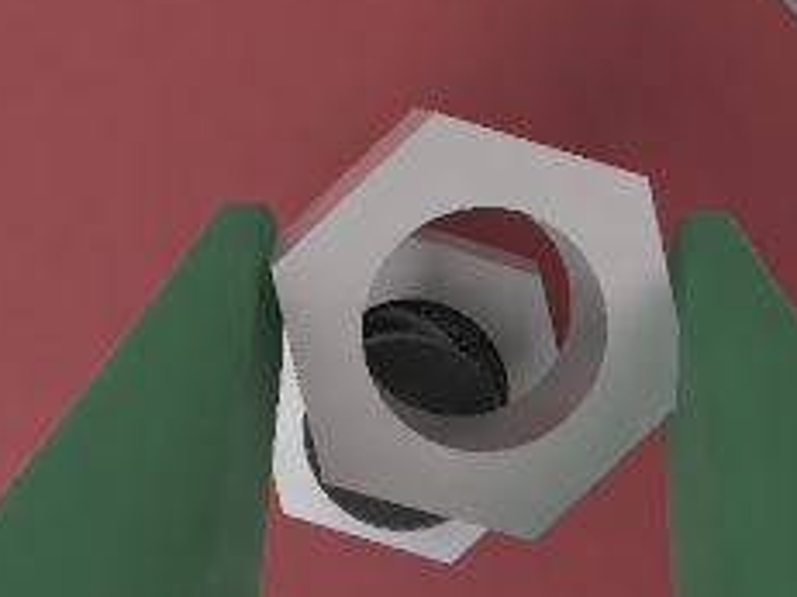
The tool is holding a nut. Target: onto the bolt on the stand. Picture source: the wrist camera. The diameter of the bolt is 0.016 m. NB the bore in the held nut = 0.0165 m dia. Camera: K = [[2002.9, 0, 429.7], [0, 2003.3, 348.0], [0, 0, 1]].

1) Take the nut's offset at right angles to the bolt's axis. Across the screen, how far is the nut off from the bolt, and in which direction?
4.3 mm to the right
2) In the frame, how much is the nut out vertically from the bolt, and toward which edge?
10.2 mm, toward the top edge
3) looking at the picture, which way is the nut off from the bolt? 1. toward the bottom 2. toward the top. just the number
2
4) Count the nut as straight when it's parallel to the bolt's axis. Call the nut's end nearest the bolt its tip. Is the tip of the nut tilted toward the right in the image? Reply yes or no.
no
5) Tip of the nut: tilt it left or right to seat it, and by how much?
Right by 8°
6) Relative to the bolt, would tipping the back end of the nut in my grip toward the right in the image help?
No
